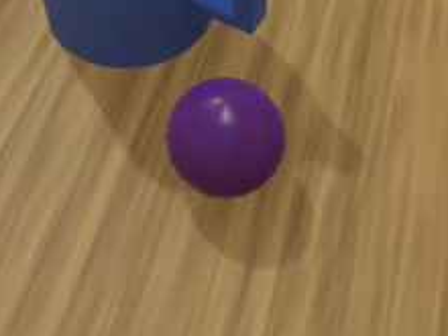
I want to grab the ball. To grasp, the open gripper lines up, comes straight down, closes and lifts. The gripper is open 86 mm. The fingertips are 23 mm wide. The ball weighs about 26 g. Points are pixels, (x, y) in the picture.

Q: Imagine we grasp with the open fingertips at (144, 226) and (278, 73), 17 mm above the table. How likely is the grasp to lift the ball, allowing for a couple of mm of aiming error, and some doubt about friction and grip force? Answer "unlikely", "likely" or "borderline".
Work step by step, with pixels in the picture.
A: Way in: clear.
The fingers overlap it by 26 mm from their tips.
Width at the pads: 43 mm
Once gripped, the pads press on it head-on.
Weight: about 26 g
Center of mass: (225, 138), 3 mm horizontally from the middle of where it's gripped
The pads can hold that.
Answer: likely
